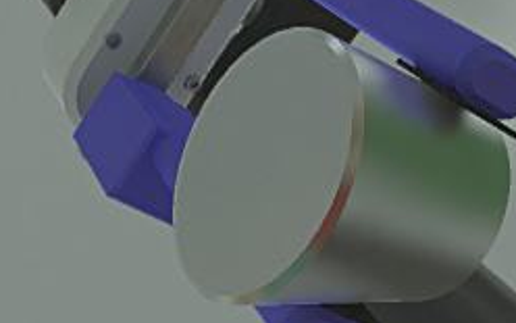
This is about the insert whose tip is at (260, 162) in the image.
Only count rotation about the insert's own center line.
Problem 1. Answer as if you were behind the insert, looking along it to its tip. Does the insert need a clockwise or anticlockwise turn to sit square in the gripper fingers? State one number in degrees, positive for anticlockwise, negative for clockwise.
+9
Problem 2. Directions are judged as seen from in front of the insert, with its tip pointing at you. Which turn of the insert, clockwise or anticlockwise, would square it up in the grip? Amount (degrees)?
clockwise, 9 deg
